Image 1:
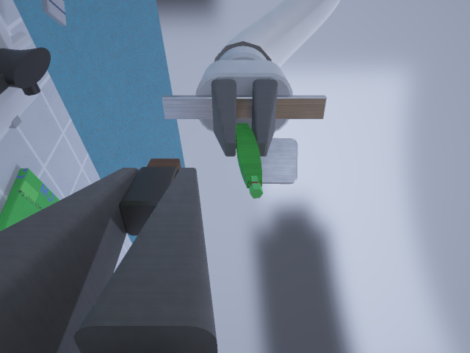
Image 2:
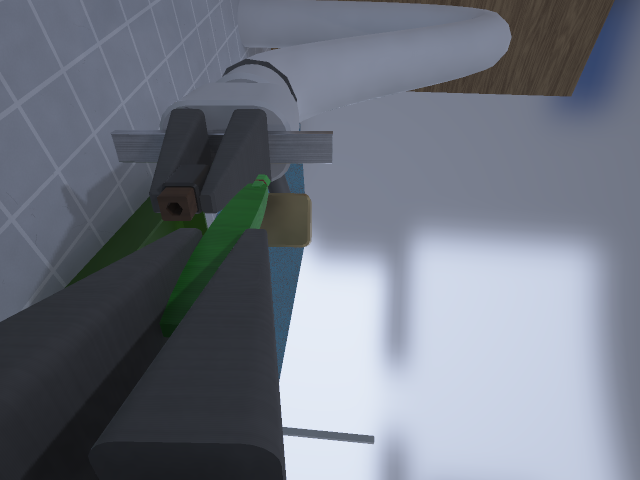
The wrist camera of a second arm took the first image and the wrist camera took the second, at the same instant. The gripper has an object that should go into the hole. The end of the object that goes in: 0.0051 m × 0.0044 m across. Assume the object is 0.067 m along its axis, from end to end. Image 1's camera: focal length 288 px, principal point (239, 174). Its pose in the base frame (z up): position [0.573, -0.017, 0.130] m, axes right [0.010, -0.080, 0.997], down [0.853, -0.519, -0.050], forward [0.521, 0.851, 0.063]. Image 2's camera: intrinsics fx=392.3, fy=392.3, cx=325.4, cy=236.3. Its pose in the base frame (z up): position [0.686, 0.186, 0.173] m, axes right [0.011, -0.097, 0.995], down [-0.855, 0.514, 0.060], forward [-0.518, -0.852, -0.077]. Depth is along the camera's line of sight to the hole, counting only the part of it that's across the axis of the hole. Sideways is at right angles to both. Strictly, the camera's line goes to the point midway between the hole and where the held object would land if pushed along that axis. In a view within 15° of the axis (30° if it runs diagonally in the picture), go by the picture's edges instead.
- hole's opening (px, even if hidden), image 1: (166, 170)
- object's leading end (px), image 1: (256, 193)
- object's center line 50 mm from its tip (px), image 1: (244, 138)
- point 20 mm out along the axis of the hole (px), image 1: (177, 145)
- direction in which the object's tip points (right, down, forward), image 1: [0.08, 0.53, -0.85]
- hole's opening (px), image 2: (174, 209)
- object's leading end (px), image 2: (263, 180)
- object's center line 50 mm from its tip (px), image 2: (209, 274)
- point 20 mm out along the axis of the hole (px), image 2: (151, 239)
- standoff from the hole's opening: 2.4 mm
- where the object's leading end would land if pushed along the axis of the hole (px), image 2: (264, 177)
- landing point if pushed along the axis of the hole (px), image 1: (257, 197)
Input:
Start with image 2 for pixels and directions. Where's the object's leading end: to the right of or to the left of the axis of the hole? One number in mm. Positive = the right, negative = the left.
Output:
+19.7
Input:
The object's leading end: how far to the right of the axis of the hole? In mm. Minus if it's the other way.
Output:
+19.7
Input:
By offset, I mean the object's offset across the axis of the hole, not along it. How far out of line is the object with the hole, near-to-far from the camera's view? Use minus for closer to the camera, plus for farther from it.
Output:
-27.7 mm
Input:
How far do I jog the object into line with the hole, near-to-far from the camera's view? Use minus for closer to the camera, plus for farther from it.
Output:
+27.7 mm
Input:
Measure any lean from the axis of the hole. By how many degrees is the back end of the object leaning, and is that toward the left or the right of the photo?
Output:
3°, toward the left.
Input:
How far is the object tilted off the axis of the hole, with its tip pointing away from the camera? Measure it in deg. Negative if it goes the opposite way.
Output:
-3
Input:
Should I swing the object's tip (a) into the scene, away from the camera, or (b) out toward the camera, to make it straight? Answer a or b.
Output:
a
